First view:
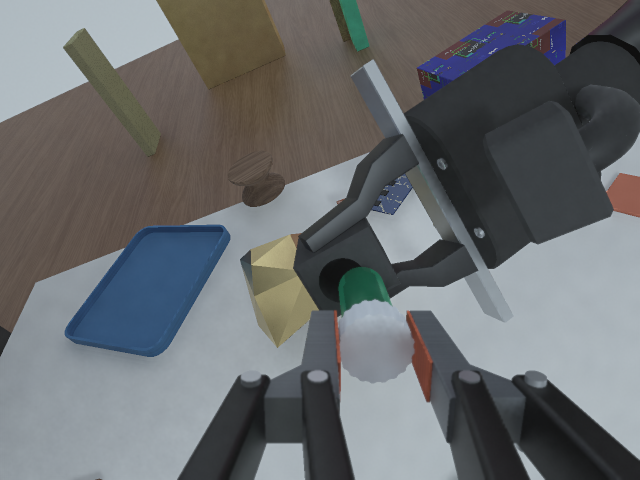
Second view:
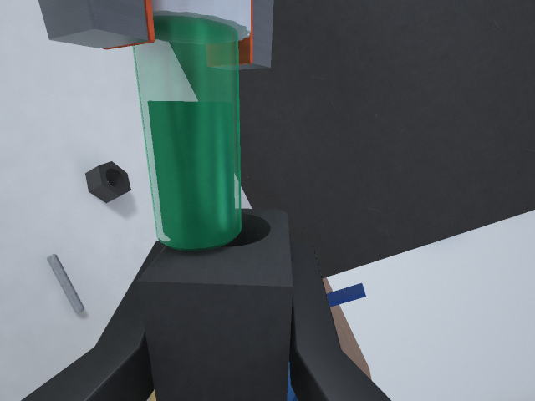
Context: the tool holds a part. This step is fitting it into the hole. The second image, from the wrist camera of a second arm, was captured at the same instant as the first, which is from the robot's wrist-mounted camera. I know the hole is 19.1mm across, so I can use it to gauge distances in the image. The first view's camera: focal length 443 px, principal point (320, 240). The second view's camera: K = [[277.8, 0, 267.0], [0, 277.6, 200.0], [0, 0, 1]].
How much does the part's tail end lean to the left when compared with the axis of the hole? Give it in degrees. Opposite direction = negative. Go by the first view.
0

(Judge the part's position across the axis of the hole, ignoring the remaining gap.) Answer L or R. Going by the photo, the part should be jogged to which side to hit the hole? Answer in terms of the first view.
L

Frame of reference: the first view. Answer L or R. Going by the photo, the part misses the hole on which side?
R

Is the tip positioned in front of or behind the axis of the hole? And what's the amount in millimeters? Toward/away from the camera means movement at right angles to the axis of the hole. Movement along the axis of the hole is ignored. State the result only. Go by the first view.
4 mm behind

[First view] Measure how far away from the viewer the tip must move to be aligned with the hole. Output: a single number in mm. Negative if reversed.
-4
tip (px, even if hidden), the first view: (361, 287)
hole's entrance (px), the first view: (342, 280)
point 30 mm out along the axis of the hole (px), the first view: (346, 312)
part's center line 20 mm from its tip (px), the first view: (366, 308)
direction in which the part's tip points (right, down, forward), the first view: [0.00, -0.26, 0.96]
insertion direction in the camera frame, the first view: [0.00, -0.26, 0.96]
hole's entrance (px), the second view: (231, 227)
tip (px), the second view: (200, 232)
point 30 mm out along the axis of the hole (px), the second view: (226, 93)
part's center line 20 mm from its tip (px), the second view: (194, 141)
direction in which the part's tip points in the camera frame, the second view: [-0.01, 0.95, 0.33]
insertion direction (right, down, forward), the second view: [-0.01, 0.95, 0.33]
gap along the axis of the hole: 1 mm
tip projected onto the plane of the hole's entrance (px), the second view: (200, 236)
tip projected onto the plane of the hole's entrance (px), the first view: (360, 286)
